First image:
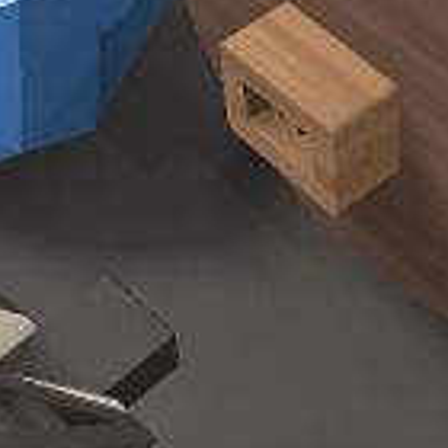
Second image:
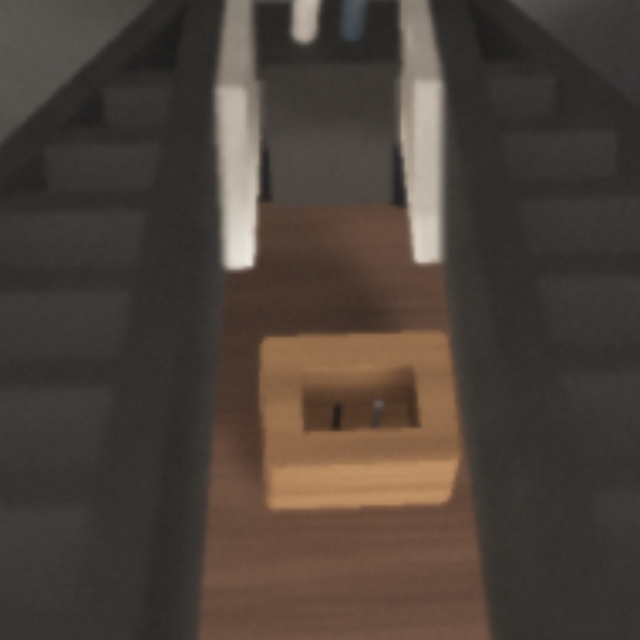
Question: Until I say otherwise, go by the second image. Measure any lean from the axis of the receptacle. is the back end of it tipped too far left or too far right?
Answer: left
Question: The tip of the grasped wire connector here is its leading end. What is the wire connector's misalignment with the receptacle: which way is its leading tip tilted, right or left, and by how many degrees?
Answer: Right, 4 degrees
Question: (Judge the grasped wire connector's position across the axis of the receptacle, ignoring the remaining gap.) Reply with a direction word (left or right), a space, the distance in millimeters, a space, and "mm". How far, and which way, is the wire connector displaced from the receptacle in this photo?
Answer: left 5.2 mm
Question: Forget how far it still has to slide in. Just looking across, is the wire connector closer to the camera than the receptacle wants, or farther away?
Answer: farther away
